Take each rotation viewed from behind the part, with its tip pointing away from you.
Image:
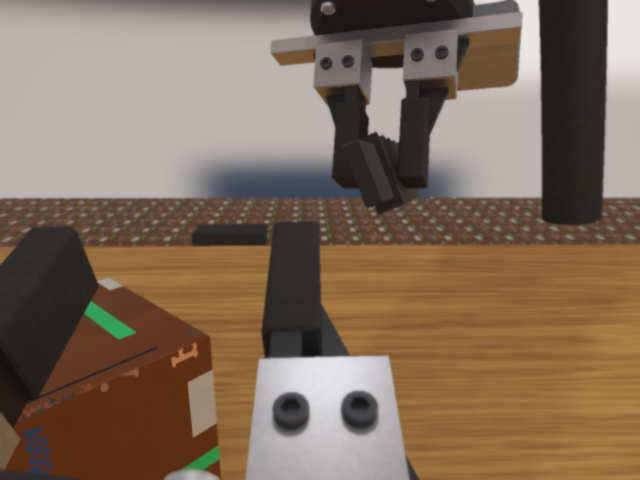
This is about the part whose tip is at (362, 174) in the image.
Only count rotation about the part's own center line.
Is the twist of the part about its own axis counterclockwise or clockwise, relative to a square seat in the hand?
Clockwise
